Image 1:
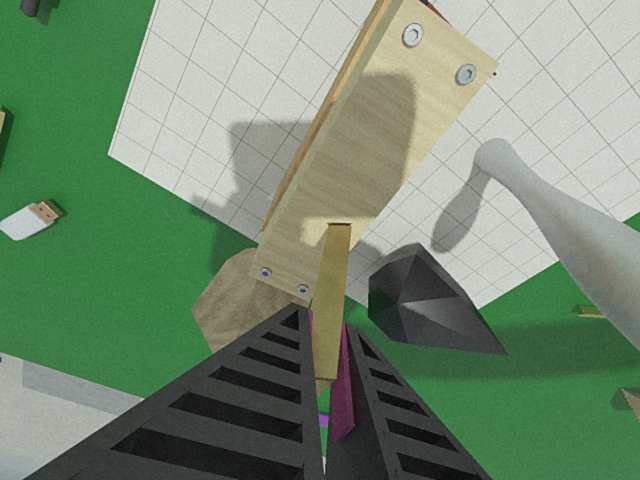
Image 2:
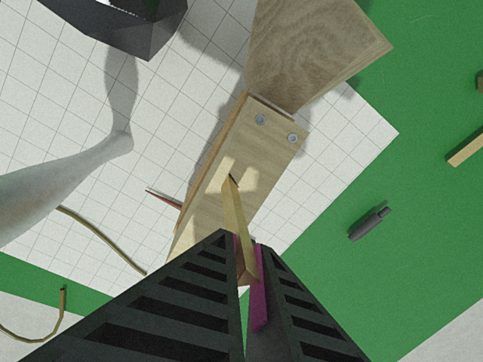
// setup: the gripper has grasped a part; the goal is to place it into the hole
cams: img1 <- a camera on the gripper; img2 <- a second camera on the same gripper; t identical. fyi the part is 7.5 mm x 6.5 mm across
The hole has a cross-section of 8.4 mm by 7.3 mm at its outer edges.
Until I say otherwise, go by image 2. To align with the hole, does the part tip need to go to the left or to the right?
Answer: Right

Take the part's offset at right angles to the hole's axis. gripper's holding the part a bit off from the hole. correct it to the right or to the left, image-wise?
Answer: to the right

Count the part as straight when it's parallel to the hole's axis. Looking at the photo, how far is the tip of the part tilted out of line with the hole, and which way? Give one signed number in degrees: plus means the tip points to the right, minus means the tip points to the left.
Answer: -4.3°

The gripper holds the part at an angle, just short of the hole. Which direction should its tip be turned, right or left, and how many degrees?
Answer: Right, 4.3 degrees

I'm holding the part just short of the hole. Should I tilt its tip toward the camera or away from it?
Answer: Away from the camera.

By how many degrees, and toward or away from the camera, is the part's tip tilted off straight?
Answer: 1.6 degrees, toward the camera.

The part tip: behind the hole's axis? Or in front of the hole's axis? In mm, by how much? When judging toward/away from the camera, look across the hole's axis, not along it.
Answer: 0 mm
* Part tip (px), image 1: (340, 230)
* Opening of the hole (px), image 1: (338, 229)
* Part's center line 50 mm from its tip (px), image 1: (319, 365)
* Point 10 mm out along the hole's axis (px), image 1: (338, 247)
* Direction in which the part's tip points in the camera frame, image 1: [0.14, -0.55, 0.82]
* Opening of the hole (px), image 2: (230, 183)
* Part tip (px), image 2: (228, 182)
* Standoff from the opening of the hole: 0 mm
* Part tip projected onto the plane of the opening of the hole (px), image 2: (228, 182)
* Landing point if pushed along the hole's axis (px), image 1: (340, 229)

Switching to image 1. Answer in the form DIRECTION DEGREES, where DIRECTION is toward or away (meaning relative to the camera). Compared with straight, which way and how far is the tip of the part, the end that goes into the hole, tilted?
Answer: away 1.7
